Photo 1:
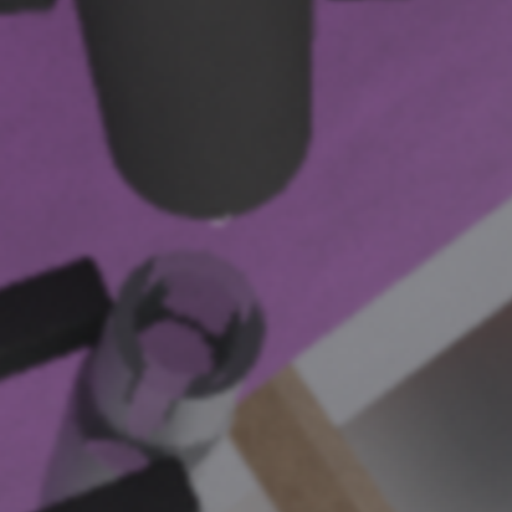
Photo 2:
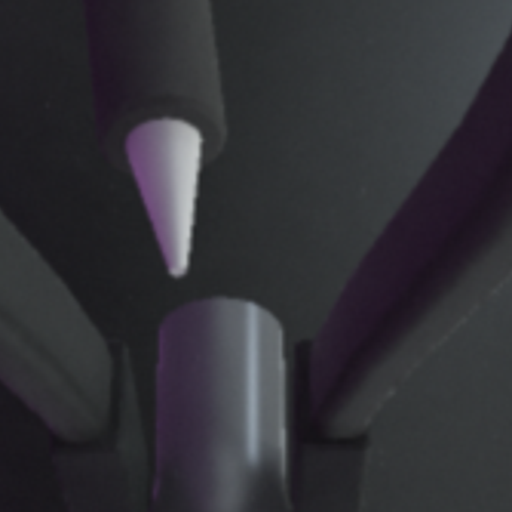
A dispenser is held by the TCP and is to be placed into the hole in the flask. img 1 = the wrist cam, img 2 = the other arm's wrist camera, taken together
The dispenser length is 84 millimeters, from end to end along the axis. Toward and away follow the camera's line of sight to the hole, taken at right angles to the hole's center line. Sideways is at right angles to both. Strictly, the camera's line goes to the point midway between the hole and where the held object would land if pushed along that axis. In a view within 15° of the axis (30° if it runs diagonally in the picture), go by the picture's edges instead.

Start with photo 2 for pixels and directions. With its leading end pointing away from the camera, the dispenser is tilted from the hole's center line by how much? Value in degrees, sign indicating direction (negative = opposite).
9
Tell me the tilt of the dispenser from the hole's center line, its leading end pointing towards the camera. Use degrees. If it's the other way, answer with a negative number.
-9
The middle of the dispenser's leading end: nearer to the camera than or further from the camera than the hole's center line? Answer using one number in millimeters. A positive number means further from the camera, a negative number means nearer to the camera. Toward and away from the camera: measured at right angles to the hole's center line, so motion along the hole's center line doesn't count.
4.7
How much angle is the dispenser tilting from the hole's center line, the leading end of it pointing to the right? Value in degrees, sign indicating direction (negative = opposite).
7
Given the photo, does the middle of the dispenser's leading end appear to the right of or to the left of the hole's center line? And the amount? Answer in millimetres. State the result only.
left, 6.4 mm
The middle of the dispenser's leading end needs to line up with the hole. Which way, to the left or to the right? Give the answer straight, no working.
right
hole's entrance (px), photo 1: (189, 323)
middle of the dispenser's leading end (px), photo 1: (218, 212)
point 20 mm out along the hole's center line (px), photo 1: (215, 267)
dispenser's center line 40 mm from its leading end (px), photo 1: (200, 43)
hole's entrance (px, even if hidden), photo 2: (220, 337)
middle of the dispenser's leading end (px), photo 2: (177, 271)
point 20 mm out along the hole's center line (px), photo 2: (221, 225)
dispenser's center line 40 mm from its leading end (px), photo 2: (151, 44)
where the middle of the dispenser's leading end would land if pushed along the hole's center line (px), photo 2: (176, 355)
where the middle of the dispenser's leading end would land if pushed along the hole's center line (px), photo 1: (199, 257)
